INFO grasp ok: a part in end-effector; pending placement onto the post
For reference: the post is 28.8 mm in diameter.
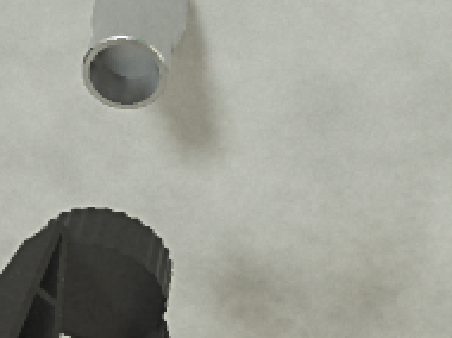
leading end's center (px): x=102, y=261
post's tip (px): x=124, y=75
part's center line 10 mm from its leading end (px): x=95, y=290
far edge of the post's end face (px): x=117, y=108
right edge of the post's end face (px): x=165, y=84
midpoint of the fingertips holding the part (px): x=98, y=283
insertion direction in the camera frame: [0.05, -0.74, 0.67]
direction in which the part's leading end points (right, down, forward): [0.09, -0.68, 0.72]
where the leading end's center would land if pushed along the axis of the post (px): x=134, y=101

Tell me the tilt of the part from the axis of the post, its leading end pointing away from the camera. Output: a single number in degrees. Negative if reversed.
3.9

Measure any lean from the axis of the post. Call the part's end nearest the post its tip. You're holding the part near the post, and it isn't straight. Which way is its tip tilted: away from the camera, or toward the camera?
away

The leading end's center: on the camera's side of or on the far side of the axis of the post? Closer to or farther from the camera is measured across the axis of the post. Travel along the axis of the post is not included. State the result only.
far side

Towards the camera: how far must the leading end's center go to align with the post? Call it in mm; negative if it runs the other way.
9.5
